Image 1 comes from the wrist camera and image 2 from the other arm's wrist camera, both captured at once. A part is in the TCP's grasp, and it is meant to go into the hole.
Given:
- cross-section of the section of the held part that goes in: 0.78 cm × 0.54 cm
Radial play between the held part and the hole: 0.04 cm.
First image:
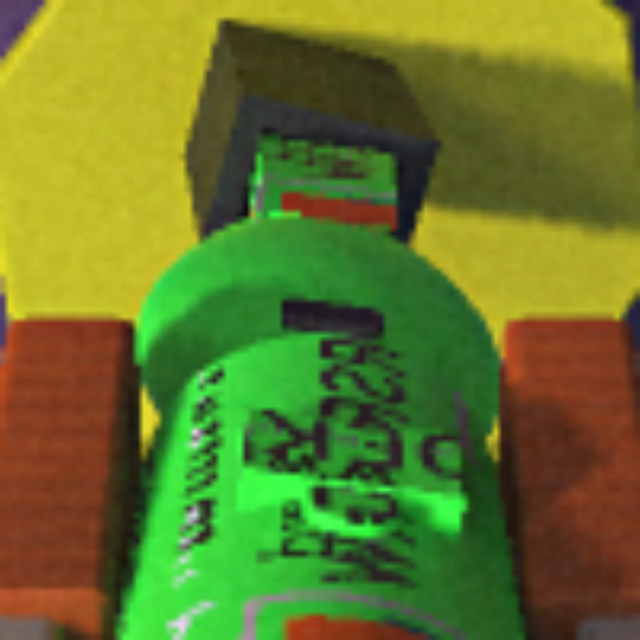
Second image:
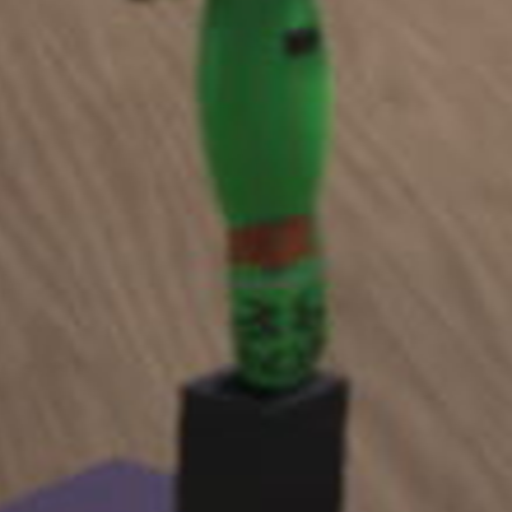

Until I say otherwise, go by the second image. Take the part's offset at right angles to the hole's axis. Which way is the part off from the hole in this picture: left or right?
right
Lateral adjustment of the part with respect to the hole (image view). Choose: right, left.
Left
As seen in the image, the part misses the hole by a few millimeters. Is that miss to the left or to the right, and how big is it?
To the right, 1.6 mm
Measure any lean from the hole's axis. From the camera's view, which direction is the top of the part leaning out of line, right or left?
Left
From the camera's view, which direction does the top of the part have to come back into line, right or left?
Right
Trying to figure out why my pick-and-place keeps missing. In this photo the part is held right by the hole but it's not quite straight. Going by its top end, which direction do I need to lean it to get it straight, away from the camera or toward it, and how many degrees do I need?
Toward the camera, 7.4°
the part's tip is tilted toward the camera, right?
yes
